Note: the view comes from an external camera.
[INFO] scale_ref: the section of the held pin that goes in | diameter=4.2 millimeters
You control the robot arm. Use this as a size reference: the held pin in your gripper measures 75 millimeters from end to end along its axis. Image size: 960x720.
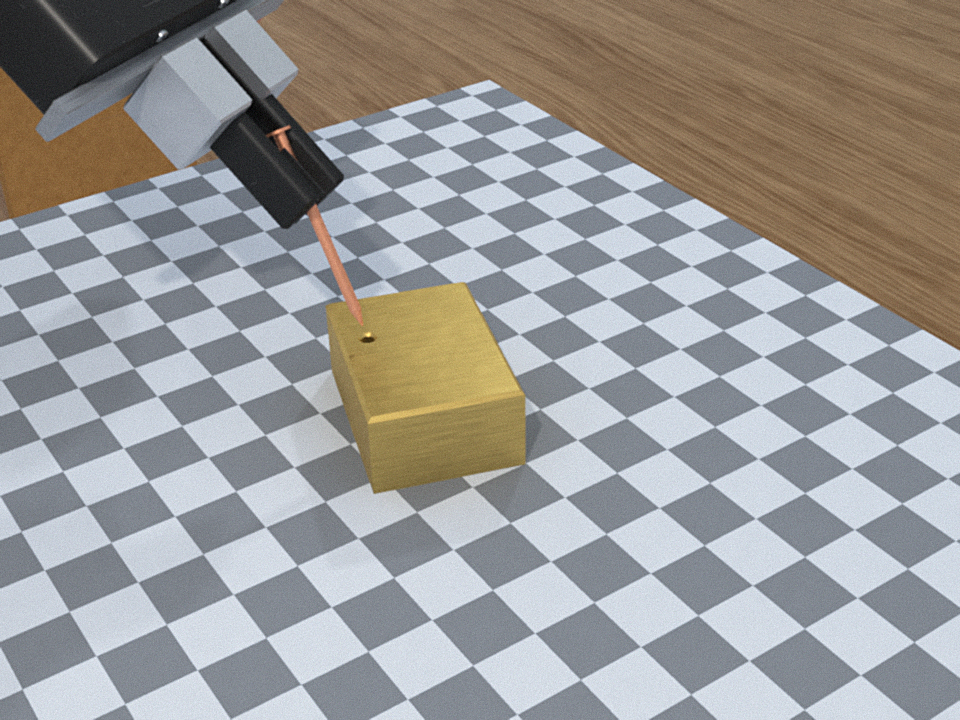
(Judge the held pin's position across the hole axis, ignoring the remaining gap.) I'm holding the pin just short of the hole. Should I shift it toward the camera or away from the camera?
I should shift it away from the camera.

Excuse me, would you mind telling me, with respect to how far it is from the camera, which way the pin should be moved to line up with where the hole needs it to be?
Farther from the camera

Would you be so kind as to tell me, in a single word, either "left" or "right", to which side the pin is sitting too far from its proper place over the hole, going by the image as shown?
left

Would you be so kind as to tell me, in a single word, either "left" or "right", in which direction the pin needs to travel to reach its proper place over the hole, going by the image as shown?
right

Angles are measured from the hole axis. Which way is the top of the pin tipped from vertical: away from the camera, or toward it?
away

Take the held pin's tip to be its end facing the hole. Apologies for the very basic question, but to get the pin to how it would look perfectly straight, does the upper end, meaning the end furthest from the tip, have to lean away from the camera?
No

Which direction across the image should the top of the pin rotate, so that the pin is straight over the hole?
Right
